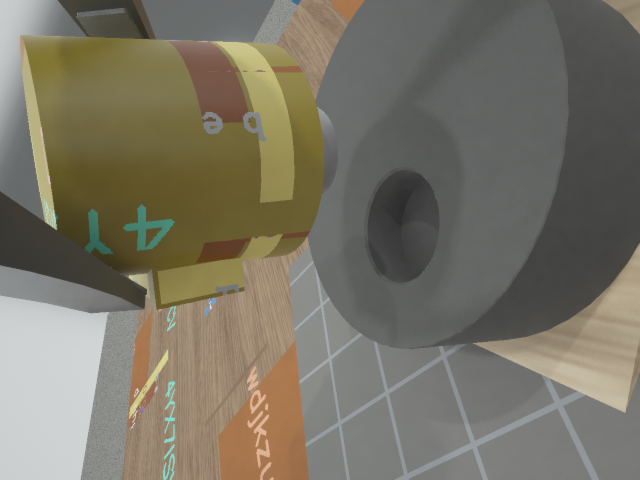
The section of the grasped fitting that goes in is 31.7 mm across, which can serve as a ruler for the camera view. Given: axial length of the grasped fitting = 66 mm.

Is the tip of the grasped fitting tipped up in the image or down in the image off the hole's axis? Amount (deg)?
Up, 10 degrees
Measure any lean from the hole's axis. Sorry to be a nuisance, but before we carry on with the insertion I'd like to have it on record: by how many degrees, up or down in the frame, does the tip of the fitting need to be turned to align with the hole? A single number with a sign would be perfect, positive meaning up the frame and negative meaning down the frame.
-10°
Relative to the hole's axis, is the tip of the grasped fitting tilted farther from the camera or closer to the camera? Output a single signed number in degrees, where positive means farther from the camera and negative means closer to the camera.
5
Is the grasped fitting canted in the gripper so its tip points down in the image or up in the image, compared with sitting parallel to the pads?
Up
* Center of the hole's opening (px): (397, 226)
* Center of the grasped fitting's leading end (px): (312, 152)
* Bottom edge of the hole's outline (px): (390, 281)
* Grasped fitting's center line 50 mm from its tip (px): (122, 161)
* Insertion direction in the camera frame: [0.88, 0.04, 0.48]
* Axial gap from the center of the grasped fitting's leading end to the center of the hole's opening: 30.7 mm
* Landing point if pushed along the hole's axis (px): (400, 165)
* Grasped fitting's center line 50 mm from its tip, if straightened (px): (118, 123)
